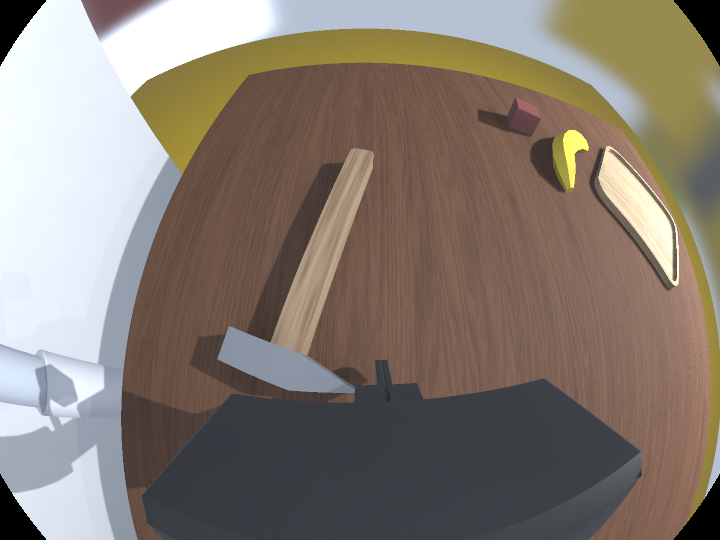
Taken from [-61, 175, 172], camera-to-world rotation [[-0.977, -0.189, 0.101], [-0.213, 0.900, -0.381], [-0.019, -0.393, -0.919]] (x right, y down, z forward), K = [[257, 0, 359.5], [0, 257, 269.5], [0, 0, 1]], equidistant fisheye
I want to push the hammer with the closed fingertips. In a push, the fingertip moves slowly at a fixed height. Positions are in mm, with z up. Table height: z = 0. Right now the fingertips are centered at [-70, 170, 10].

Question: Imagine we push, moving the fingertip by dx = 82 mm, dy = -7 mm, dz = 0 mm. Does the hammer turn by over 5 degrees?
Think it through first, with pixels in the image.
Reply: The push goes from [381, 368] to [261, 328].
In the image, it goes mostly left.
The center of mass is at [284, 348].
The push's line passes above the center of mass.
Pushing left, above the center of mass, turns it counterclockwise.
Answer: Yes

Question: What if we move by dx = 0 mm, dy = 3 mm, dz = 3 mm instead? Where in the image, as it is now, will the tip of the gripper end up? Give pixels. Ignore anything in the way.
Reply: [380, 372]

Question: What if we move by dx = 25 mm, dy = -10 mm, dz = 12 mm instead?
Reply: [344, 342]
